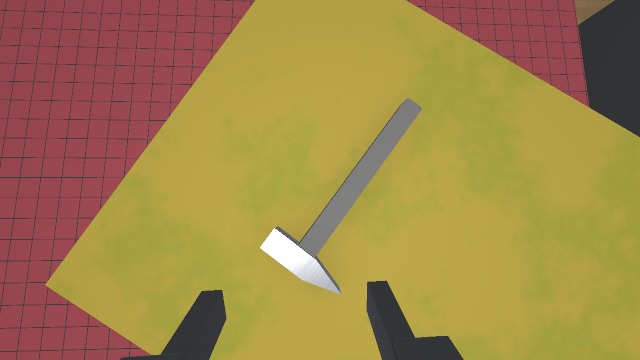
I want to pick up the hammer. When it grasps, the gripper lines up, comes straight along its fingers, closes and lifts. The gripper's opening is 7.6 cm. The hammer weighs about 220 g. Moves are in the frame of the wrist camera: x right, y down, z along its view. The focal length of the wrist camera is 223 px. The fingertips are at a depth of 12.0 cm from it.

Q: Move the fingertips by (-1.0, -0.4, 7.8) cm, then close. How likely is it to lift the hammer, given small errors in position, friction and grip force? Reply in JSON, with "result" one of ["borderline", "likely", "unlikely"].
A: {"result": "borderline"}

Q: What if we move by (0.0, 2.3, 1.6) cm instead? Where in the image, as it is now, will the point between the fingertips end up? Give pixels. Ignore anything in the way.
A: (299, 322)

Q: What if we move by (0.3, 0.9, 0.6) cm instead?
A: (302, 309)
